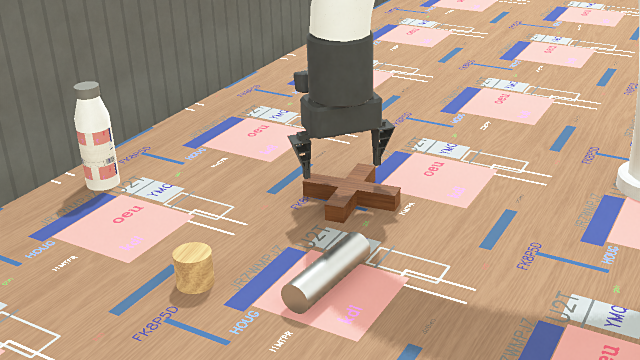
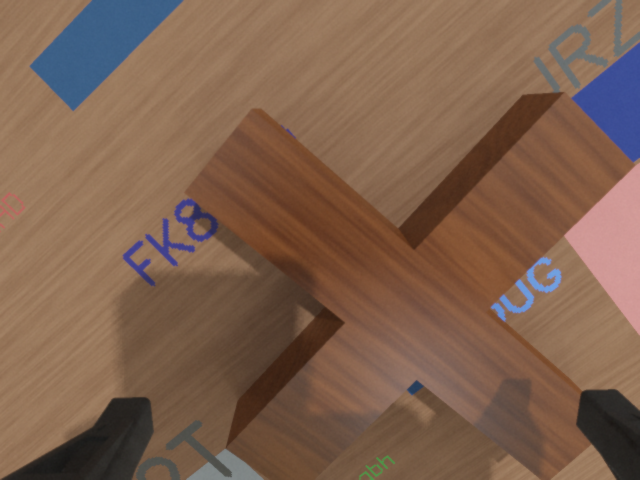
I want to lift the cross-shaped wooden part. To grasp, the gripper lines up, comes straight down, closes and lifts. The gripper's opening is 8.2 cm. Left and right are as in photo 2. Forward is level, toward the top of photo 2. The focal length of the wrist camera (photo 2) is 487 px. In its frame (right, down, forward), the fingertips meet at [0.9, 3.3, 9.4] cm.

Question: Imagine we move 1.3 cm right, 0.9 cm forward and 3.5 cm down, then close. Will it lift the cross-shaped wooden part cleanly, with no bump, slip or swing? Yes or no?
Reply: Yes
